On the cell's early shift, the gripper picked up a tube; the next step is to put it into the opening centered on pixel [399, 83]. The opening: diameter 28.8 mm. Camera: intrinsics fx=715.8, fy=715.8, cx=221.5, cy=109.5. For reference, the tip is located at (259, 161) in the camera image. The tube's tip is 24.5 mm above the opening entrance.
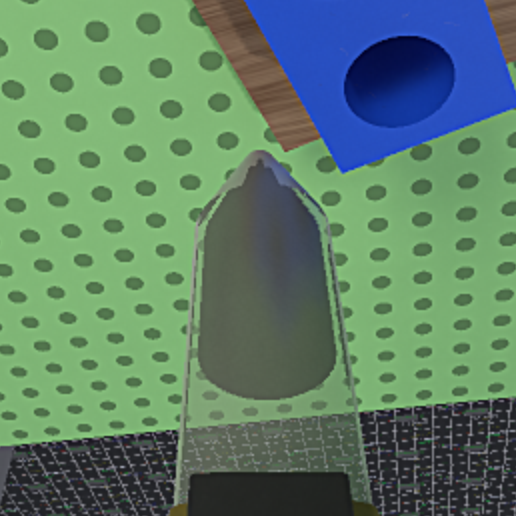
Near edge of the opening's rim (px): (392, 37)
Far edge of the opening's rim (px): (405, 126)
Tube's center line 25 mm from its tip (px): (262, 234)
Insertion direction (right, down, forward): [0.00, -0.58, 0.81]
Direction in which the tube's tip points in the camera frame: [0.02, -0.55, 0.84]
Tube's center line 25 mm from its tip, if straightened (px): (264, 238)
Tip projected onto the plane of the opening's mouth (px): (255, 102)

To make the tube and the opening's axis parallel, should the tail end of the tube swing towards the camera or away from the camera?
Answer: Away

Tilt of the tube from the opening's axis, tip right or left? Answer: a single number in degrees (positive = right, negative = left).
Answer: +1

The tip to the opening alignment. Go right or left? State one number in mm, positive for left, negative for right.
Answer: -38
